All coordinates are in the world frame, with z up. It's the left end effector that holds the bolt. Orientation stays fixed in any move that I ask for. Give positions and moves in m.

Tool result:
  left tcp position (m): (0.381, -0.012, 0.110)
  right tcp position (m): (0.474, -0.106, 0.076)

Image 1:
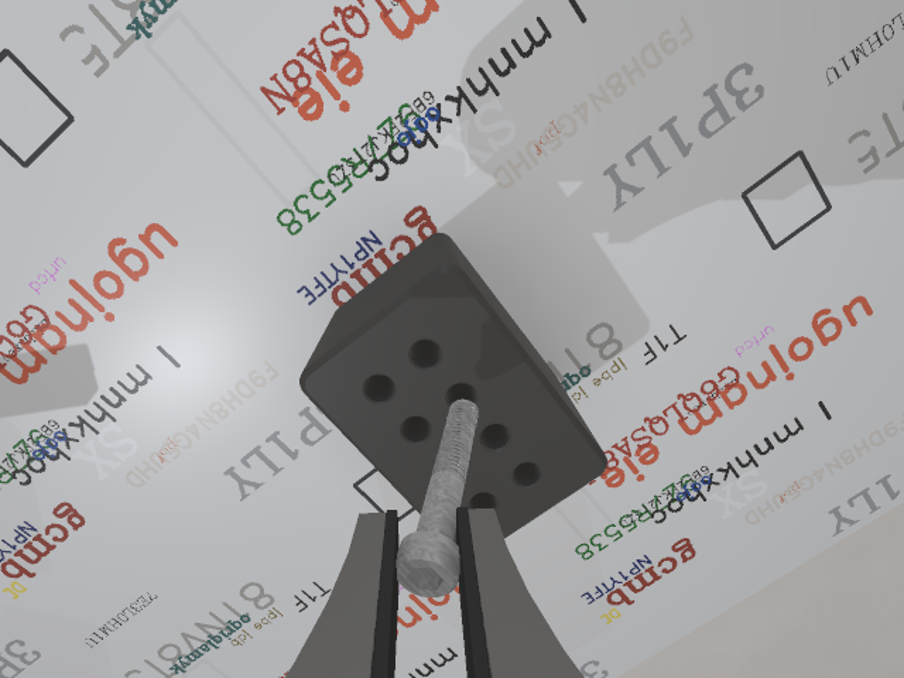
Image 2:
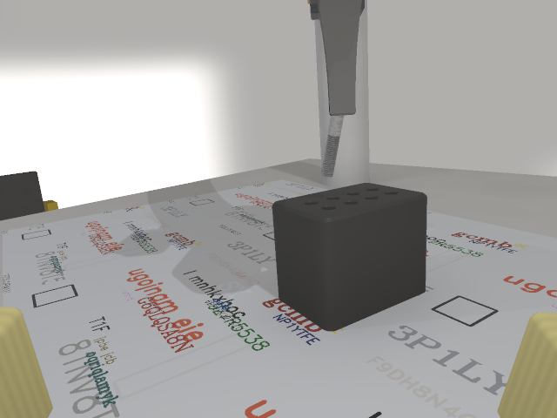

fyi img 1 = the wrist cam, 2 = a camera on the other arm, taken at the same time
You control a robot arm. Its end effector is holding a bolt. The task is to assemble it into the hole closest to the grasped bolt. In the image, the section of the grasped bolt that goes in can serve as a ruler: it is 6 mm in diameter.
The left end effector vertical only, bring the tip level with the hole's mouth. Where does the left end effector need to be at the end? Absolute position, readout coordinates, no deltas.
(0.381, -0.012, 0.098)
